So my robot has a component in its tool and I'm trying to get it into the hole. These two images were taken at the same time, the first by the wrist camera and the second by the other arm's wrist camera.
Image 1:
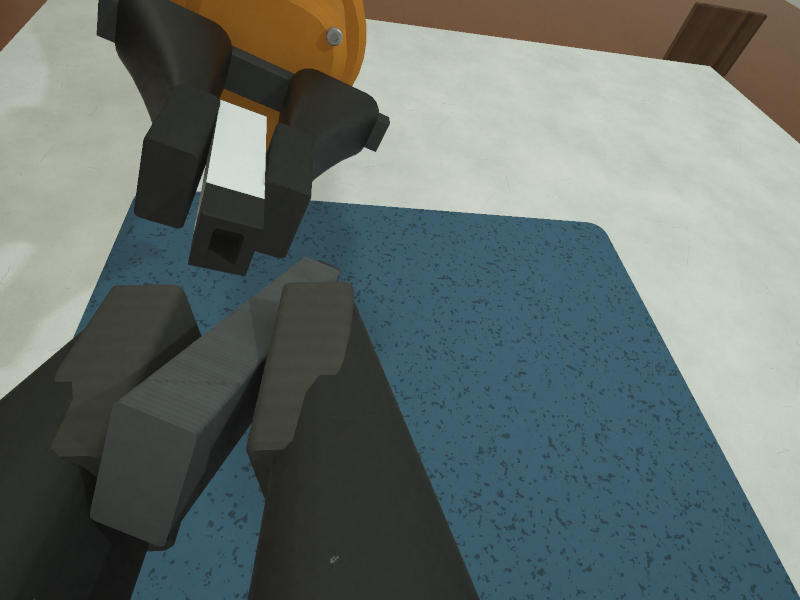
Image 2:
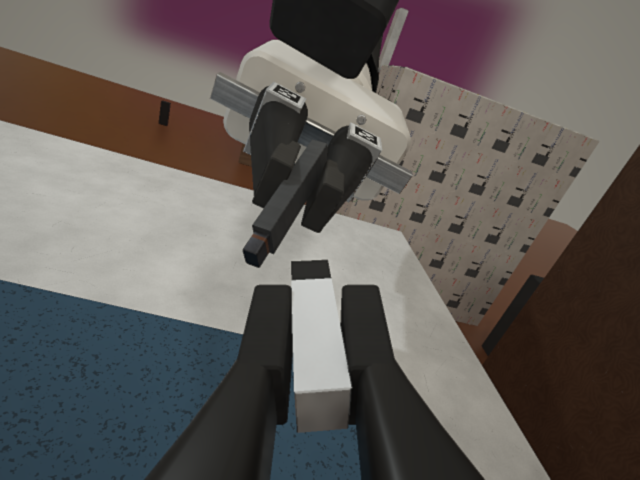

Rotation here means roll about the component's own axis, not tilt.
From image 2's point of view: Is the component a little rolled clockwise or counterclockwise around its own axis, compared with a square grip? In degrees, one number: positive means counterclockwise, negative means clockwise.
23

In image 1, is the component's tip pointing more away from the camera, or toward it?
away
